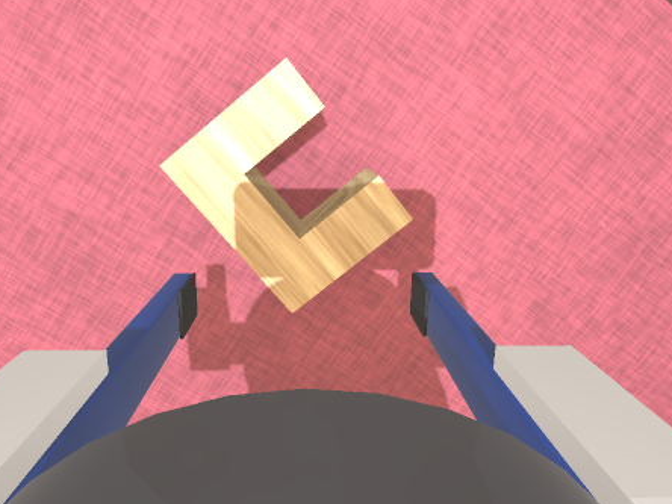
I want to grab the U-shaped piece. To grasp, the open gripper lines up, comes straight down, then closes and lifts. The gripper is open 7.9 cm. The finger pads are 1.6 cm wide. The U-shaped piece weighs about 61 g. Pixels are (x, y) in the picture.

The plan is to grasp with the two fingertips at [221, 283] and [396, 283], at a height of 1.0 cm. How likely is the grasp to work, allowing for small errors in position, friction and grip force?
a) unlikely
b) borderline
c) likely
a
